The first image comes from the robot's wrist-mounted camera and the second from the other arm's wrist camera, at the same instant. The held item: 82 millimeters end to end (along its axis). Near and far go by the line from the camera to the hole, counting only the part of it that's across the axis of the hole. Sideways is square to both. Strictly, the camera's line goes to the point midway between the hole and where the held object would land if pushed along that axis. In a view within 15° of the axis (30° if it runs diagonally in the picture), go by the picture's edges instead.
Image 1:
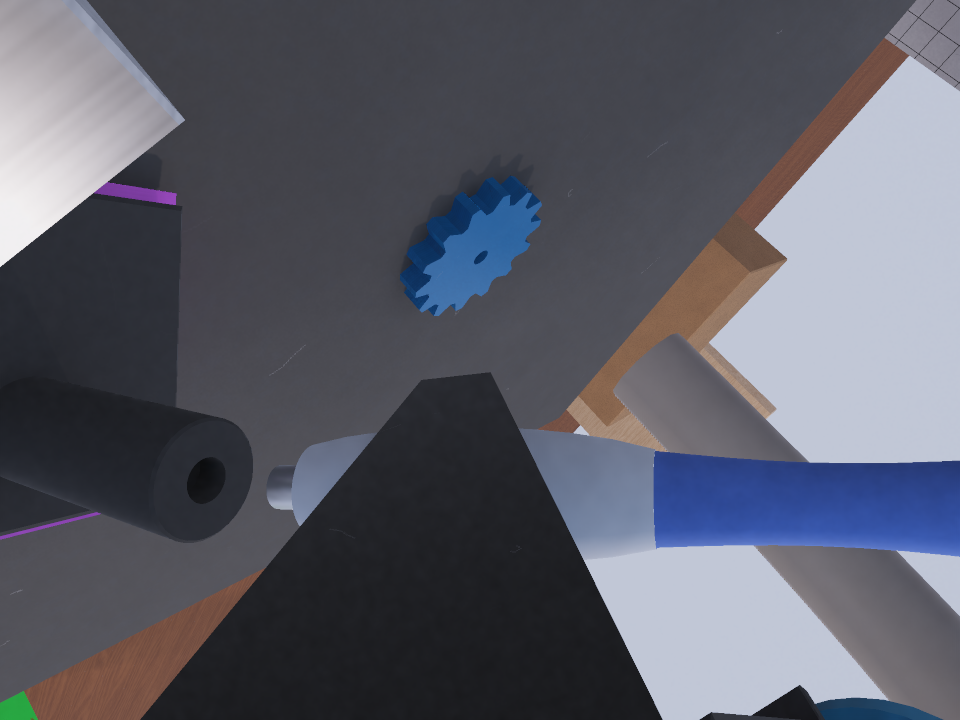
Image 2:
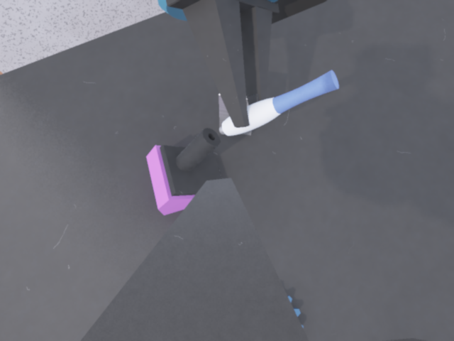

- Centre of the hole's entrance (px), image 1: (206, 480)
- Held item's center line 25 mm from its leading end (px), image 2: (249, 118)
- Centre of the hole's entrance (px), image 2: (211, 136)
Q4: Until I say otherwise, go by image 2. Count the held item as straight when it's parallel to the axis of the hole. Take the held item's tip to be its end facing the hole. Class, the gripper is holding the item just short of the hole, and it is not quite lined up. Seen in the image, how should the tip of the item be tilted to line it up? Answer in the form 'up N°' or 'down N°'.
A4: down 15.4°
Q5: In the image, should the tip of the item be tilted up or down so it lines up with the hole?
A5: down
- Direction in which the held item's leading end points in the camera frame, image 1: [-0.96, 0.02, 0.28]
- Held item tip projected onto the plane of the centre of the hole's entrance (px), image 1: (219, 470)
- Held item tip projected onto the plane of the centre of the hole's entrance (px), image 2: (213, 139)
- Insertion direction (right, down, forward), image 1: [-0.86, -0.12, 0.49]
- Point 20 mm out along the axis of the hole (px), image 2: (227, 121)
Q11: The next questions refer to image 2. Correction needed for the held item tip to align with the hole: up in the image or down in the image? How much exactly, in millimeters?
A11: 2.1 mm up
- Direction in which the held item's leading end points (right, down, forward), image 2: [-0.74, 0.24, 0.62]
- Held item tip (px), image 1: (277, 486)
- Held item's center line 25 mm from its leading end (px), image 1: (466, 492)
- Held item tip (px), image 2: (221, 130)
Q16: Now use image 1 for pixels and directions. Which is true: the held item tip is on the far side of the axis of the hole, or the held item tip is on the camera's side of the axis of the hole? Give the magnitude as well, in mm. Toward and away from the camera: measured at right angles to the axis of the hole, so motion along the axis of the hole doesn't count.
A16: 1.4 mm to the far side
